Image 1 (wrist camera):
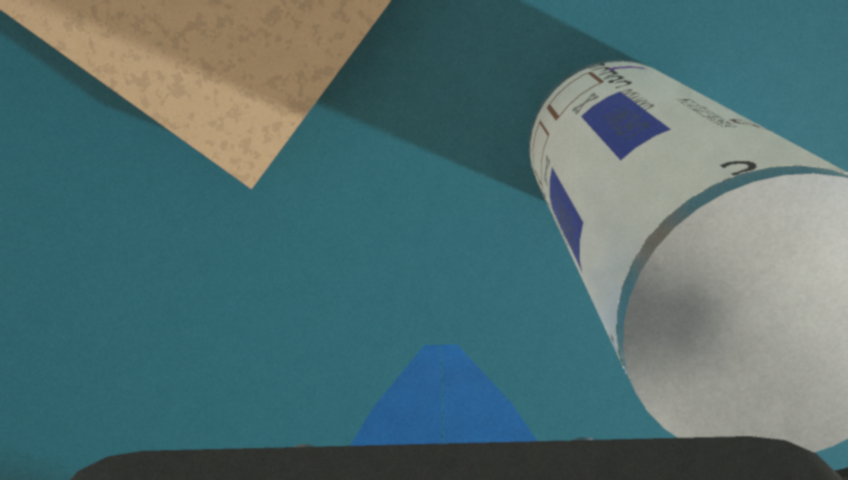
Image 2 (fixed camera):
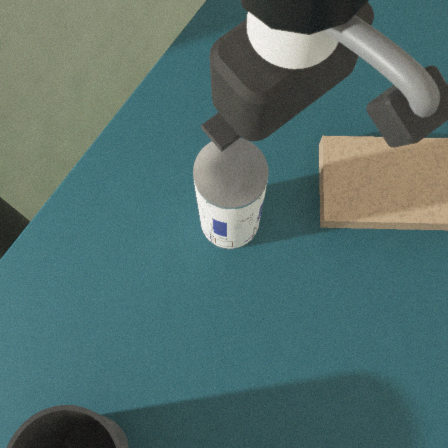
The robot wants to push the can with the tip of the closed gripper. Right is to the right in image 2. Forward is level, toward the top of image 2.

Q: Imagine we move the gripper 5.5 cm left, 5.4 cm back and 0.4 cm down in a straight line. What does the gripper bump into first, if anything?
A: The can
